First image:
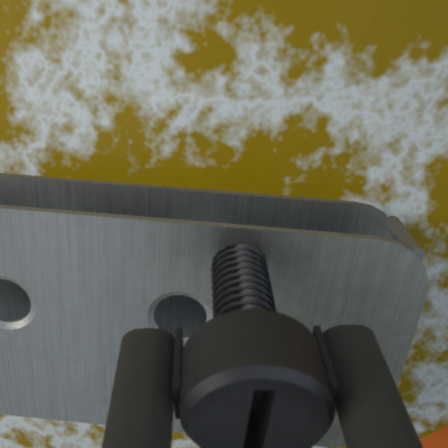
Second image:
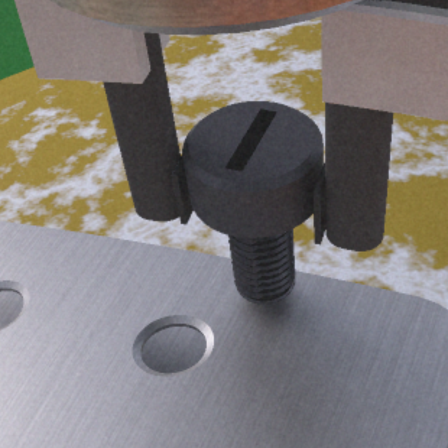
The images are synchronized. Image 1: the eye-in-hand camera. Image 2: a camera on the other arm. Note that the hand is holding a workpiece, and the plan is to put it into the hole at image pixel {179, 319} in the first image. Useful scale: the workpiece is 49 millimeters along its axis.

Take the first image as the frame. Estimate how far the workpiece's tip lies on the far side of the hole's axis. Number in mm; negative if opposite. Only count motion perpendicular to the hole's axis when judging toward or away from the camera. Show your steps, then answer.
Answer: The first image: tip at [238, 263], hole at [179, 319]
The second image: tip at [265, 282], hole at [172, 344]
Let g be the gap along the axis, d the offset away from the first image's camera, and s the offset to the right in the first image
s ≈ 16.6 mm
In the first image it looks -17.6 mm out along the axis: 0.63 g + 0.77 d - 0.07 s = -17.6
In the second image it looks 10.0 mm out along the axis: 0.69 g - 0.6 d - 0.4 s = 10.0
Solving: g = 3.2 mm, d = -24.0 mm
Final answer: -24.0
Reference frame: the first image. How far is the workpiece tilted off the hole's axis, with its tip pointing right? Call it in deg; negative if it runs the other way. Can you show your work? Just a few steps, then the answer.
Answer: Tip at [238, 263]
30 mm back along its center line: [248, 346]
If it were straight, that would be at [242, 334]
The difference has a component of 7.6 px right
At about 4.42 px/mm, that's 7.6 / 4.42 = 1.7 mm
Its tail end leans asin(1.7 / 30) = 3° that way, so its tip points left
Final answer: -3
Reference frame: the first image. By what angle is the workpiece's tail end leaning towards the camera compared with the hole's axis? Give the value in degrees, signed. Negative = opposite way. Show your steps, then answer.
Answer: Tip at [238, 263]
30 mm back along its center line: [248, 346]
If it were straight, that would be at [242, 334]
The difference has a component of 11.7 px away from the camera
At about 3.45 px/mm, that's 11.7 / 3.45 = 3.4 mm
Its tail end leans asin(3.4 / 30) = 7° that way, so its tip points towards the camera
Final answer: -7
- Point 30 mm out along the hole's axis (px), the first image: [169, 395]
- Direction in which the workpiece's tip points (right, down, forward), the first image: [0.01, -0.52, 0.86]
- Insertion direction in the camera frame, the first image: [0.07, -0.41, 0.91]
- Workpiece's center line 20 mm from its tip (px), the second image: [260, 230]
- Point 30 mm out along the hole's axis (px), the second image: [151, 255]
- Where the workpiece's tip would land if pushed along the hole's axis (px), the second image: [266, 291]
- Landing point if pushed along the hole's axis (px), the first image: [238, 257]
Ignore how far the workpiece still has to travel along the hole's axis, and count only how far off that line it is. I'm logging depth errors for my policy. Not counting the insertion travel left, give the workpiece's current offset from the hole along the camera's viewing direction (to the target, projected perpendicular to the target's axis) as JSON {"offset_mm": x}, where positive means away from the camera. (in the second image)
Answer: {"offset_mm": 13.2}
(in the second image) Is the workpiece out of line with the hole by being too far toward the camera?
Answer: No
